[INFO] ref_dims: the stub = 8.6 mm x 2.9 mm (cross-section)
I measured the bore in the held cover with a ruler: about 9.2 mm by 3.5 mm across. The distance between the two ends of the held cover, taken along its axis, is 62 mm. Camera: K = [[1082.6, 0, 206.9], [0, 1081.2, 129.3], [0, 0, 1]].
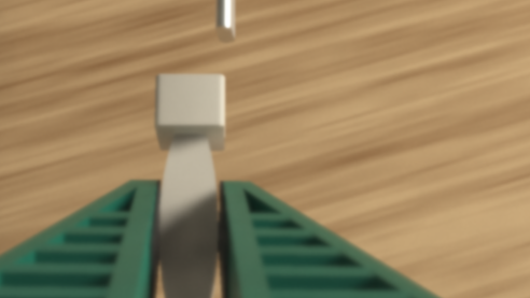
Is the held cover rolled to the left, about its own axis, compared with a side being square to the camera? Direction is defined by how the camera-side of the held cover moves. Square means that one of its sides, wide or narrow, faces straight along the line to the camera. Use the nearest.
yes
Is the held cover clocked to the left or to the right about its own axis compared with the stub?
right
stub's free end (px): [225, 34]
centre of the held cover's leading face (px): [191, 89]
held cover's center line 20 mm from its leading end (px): [190, 198]
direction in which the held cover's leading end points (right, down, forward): [0.01, -0.96, 0.27]
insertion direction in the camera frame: [0.01, -0.96, 0.27]
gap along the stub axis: 10.3 mm
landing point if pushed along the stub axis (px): [192, 35]
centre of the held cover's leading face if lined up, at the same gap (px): [225, 88]
